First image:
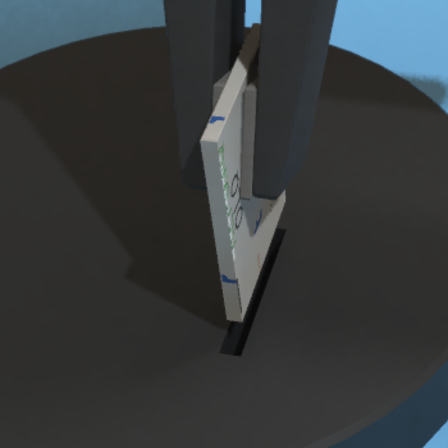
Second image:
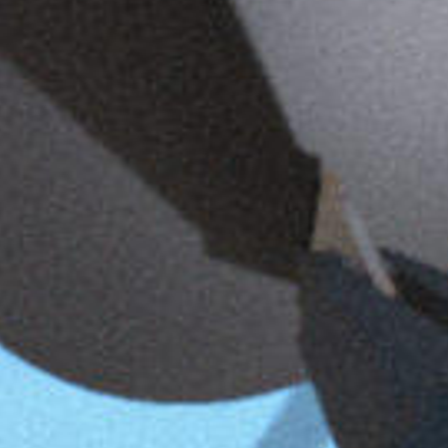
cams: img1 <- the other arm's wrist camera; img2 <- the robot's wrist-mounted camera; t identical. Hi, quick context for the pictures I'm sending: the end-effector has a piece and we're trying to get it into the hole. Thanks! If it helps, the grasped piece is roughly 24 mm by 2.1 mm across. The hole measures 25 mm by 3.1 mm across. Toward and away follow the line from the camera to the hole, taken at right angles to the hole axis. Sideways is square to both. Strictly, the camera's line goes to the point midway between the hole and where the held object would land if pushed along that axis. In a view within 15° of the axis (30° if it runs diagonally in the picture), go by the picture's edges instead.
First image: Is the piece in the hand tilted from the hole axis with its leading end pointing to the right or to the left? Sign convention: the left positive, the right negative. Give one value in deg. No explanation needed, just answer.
-2

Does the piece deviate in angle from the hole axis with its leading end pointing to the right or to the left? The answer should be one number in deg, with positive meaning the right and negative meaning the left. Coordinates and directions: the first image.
2

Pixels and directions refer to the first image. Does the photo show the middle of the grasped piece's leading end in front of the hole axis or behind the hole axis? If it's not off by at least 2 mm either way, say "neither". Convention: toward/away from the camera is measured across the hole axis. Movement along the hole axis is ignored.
Behind

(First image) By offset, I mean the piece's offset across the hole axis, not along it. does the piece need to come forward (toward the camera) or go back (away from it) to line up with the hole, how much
forward, 3 mm
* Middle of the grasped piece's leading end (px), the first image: (257, 258)
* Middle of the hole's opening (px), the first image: (254, 288)
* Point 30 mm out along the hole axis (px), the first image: (241, 121)
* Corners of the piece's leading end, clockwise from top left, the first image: (271, 199), (285, 201), (242, 323), (227, 320)
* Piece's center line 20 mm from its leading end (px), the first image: (244, 150)
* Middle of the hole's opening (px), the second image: (314, 243)
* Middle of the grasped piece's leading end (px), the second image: (319, 236)
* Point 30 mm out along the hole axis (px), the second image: (365, 359)
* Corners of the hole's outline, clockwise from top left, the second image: (315, 176), (333, 176), (312, 303), (295, 304)
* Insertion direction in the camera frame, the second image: [0.00, -0.37, 0.93]
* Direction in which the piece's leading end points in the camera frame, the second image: [0.03, -0.39, 0.92]
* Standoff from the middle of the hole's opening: 3 mm
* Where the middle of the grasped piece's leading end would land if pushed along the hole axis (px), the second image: (315, 227)
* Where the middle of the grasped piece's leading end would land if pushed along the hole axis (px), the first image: (258, 272)

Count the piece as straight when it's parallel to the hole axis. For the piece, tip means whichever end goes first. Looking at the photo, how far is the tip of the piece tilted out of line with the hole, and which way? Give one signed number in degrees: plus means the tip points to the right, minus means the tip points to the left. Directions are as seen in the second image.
2°

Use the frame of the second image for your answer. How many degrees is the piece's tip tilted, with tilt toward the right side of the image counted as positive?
2°
